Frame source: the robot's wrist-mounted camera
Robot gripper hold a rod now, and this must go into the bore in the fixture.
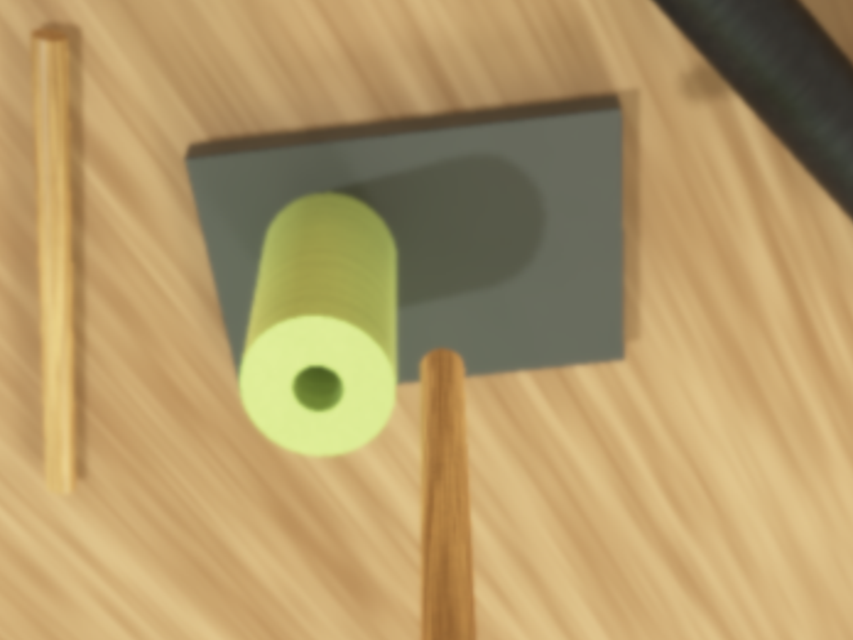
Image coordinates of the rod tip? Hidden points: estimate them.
(442, 368)
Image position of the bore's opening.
(318, 388)
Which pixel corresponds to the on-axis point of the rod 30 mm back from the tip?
(446, 560)
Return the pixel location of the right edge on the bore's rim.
(344, 390)
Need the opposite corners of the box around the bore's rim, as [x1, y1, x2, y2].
[292, 365, 344, 411]
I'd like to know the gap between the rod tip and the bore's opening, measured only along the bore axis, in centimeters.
1.74 cm
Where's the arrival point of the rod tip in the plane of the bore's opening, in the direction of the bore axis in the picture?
(438, 288)
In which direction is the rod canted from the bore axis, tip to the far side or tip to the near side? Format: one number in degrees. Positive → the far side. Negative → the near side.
-1
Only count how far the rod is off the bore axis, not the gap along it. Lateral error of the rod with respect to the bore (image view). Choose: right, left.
Right
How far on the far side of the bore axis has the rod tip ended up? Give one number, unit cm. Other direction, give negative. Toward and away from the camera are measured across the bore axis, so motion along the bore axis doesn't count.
-1.26
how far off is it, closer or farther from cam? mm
closer, 12.6 mm
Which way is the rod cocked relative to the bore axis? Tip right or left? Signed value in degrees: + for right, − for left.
0
